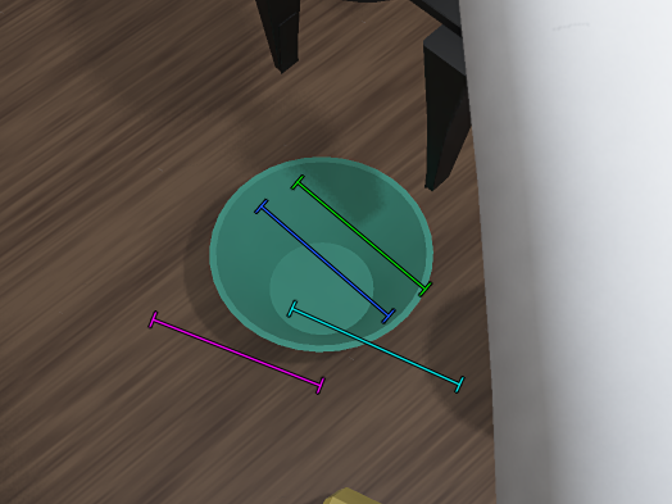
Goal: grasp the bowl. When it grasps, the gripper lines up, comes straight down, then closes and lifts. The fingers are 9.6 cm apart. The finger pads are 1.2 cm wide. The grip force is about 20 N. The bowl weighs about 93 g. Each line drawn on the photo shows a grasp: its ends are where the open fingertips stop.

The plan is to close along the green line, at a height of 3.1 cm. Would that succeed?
No
